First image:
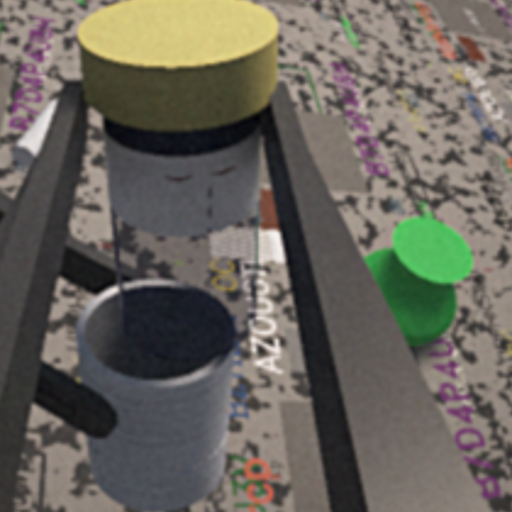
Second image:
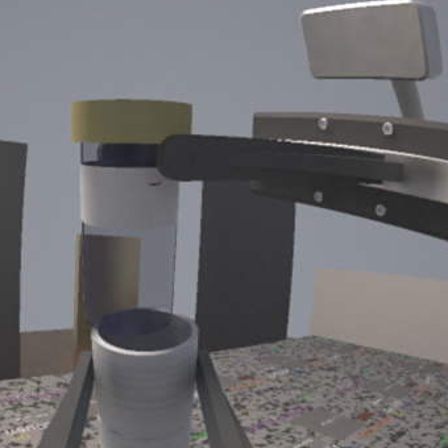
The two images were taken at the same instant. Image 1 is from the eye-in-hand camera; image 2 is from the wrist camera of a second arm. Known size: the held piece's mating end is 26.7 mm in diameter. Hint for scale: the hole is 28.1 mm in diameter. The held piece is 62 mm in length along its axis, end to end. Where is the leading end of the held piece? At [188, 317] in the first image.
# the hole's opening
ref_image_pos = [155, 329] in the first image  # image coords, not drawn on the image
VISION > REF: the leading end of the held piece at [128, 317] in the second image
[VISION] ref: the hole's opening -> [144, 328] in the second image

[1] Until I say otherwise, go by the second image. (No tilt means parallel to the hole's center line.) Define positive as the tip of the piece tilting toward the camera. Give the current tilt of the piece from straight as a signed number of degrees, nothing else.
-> -2

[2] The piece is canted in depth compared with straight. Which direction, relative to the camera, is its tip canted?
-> Away from the camera

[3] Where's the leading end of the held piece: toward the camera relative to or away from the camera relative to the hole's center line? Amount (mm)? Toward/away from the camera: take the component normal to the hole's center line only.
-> away, 4.7 mm

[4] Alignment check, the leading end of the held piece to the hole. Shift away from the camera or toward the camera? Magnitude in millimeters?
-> toward, 4.7 mm

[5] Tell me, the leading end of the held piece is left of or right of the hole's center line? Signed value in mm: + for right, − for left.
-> -4.9

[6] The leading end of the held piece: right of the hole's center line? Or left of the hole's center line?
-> left

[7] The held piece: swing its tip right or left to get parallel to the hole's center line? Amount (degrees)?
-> right, 1 degree

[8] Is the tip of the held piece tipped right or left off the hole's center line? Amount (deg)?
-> left, 1 degree

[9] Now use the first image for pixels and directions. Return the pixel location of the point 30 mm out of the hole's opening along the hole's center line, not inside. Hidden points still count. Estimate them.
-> [155, 208]

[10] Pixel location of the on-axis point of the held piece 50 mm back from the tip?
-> [180, 95]

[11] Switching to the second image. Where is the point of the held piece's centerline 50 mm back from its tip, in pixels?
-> [130, 148]

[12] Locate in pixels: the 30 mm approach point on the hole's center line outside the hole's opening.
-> [144, 228]

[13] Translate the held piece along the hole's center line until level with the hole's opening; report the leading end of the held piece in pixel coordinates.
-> [128, 322]

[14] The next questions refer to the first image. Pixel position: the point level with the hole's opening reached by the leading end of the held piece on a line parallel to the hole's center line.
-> [188, 323]

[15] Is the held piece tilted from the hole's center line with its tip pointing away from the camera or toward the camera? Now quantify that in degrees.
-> 0 degrees

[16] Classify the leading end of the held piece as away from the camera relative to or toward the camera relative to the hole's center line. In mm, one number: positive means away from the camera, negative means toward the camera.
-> +1.9

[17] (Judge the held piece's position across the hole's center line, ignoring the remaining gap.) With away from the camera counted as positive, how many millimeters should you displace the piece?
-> -1.9 mm
